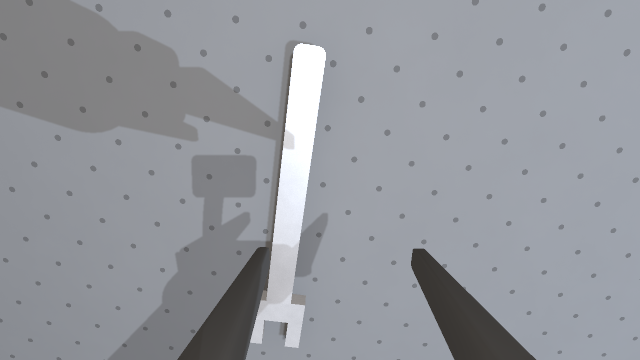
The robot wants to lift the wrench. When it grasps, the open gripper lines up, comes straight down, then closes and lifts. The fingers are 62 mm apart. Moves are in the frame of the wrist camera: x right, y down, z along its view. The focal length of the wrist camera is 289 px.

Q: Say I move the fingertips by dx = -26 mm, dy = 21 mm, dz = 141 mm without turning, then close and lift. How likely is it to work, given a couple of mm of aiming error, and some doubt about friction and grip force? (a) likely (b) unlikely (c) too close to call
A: a

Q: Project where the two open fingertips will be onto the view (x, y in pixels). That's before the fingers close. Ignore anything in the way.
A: (267, 238) and (334, 238)

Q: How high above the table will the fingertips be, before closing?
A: 5 mm

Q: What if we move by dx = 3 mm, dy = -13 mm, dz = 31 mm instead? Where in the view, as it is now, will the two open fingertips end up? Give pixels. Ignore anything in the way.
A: (285, 217) and (399, 218)
